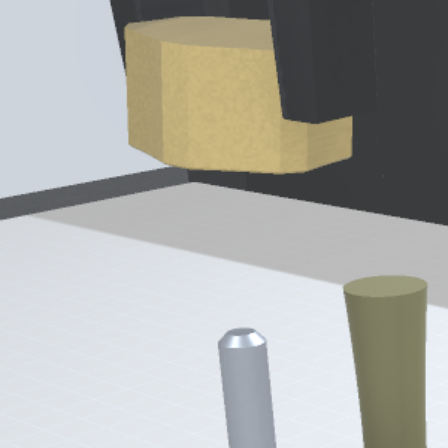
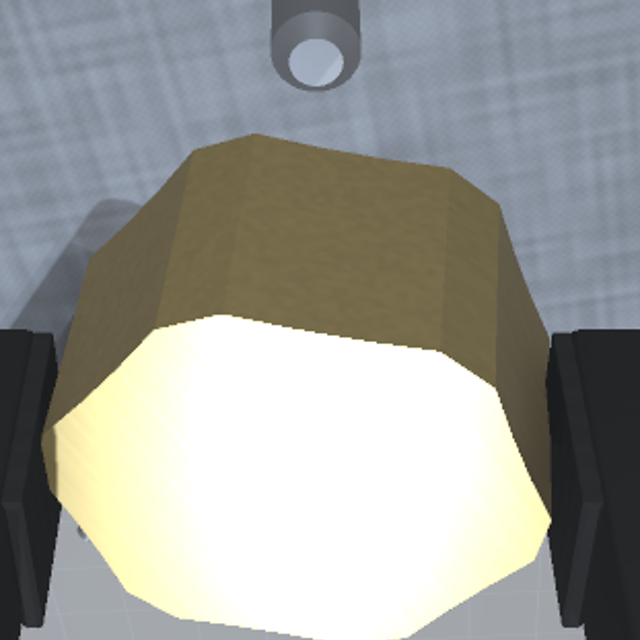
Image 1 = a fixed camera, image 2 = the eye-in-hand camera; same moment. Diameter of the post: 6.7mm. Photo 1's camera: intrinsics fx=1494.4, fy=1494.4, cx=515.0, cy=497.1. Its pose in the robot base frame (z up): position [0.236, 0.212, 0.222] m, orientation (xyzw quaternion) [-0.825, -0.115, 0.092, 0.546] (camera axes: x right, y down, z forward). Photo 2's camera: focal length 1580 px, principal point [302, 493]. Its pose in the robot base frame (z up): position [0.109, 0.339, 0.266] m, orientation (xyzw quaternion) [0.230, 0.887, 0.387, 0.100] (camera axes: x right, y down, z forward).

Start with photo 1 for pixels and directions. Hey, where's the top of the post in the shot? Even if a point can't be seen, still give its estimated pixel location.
[241, 331]
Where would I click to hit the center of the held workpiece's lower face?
[241, 149]
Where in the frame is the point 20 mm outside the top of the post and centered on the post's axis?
[226, 188]
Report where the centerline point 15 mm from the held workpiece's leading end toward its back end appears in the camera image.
[241, 34]
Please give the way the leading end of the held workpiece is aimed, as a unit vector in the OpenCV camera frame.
[-0.07, 0.91, 0.41]
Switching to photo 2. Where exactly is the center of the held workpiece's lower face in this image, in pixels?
[317, 317]
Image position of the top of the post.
[316, 62]
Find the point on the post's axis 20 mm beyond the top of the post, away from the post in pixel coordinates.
[318, 232]
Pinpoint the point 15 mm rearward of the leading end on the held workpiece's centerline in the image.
[294, 496]
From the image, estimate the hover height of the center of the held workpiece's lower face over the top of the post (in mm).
25 mm
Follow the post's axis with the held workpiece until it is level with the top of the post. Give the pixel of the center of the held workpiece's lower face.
[315, 98]
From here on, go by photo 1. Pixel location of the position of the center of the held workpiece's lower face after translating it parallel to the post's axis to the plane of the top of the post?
[259, 327]
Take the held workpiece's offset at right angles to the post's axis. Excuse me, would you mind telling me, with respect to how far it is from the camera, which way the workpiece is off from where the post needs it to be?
Too far from the camera
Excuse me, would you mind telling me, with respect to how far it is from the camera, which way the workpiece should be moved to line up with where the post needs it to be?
Nearer the camera
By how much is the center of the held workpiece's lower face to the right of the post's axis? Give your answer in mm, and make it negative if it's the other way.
3
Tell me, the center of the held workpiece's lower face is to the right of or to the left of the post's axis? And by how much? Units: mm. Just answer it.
Right, 3 mm
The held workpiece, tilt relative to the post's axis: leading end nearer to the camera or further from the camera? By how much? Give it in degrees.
Further, 3°
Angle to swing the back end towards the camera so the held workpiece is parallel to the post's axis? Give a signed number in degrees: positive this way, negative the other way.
-3
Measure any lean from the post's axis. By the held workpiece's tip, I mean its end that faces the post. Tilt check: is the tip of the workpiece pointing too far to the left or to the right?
left
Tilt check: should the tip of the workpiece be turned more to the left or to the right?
right
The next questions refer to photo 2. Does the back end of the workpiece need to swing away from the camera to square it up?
No
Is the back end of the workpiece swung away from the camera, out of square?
Yes
